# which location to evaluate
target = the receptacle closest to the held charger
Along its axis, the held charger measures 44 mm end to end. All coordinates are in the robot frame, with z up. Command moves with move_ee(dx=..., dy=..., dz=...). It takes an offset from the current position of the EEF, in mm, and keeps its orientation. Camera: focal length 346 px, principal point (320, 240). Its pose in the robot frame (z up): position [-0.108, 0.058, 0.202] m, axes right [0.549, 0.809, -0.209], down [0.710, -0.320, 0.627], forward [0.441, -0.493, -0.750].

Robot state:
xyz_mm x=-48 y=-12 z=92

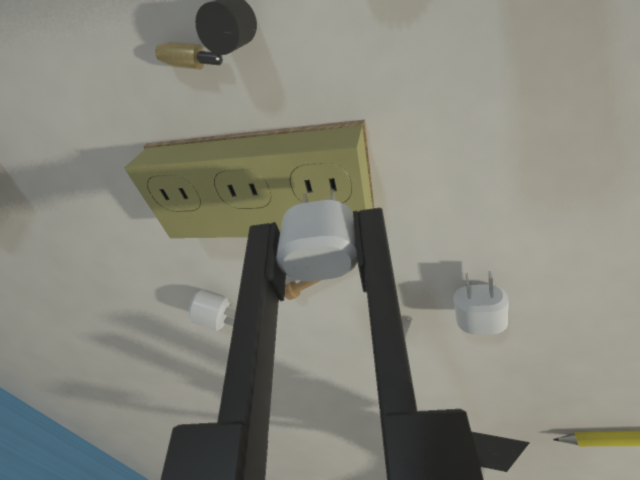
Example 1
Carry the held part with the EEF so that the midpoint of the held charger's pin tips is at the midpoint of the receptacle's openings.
move_ee(dx=0, dy=-3, dz=-13)
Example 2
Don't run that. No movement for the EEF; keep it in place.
move_ee(dx=0, dy=0, dz=0)
